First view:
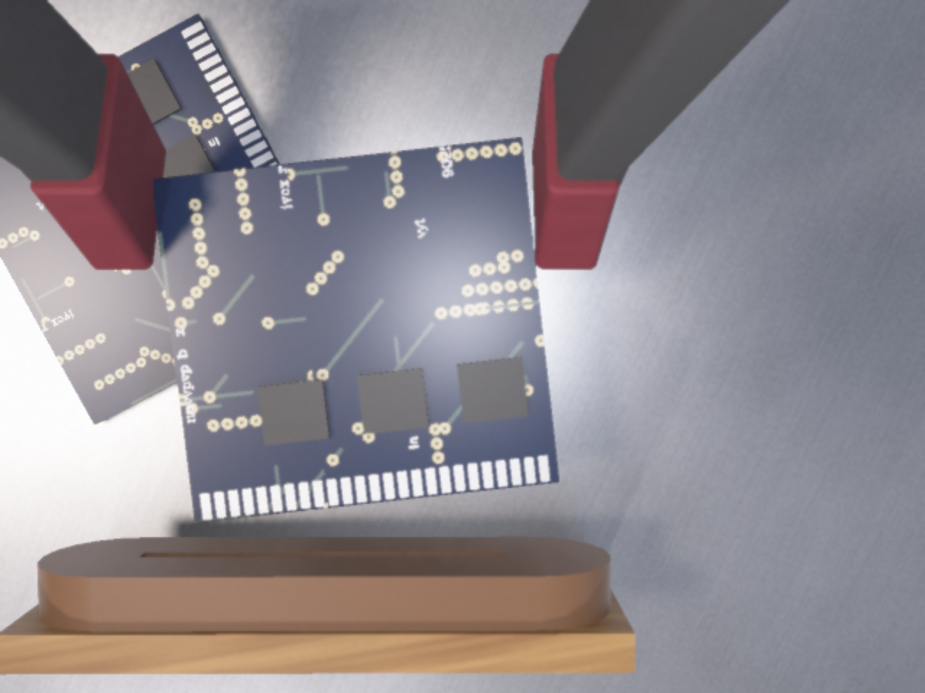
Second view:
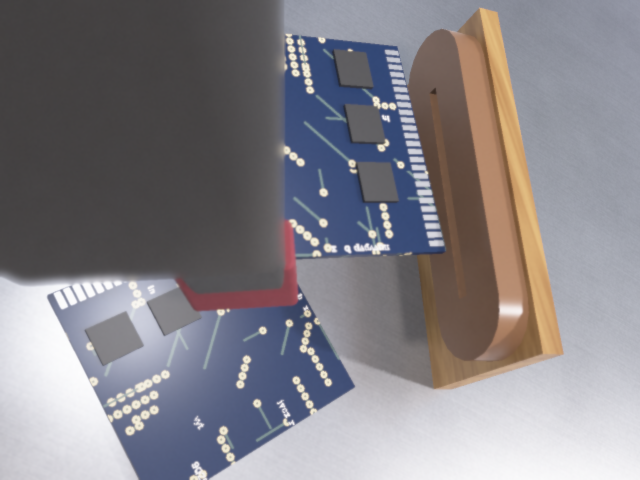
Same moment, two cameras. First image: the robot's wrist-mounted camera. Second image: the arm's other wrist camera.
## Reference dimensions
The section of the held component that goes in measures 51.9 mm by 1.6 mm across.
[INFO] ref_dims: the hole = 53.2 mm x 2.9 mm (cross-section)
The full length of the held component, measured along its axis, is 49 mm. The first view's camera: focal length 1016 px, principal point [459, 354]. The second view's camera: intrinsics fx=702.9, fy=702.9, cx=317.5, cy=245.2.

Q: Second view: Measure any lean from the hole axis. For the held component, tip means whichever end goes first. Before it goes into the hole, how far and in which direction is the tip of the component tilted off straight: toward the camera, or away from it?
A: 3° away from the camera
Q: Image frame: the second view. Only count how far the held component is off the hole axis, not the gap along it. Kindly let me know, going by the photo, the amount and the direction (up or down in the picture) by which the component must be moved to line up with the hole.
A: Down, 8.7 mm
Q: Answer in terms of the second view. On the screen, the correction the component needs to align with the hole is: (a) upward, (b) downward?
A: (b) downward
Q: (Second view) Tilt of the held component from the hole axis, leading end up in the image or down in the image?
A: Up
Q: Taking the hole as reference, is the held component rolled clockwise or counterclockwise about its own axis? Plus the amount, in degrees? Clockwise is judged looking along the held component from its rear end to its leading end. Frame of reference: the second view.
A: 0 degrees
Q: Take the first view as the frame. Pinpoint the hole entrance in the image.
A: [324, 554]
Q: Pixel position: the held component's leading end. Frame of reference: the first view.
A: [377, 501]
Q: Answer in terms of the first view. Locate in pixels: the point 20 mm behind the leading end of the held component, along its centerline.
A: [361, 362]
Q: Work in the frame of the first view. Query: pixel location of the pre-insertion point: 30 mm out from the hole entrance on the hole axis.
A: [322, 349]
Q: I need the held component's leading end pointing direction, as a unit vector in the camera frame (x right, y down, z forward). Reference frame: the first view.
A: [0.11, 0.99, 0.05]
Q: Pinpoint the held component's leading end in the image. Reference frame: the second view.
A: [419, 145]
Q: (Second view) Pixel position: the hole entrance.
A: [446, 187]
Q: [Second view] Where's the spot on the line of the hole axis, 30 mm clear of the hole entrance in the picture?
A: [330, 172]
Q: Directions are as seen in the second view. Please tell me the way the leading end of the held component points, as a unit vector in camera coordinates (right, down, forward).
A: [0.90, -0.03, 0.43]
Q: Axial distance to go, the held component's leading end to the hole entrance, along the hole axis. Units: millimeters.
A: 8.4 mm
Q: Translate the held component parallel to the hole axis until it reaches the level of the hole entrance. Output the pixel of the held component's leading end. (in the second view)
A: [450, 150]
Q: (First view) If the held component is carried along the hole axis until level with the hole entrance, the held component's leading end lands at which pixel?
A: [377, 560]
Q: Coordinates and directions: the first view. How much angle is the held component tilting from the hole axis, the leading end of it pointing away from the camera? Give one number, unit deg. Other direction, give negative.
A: -1
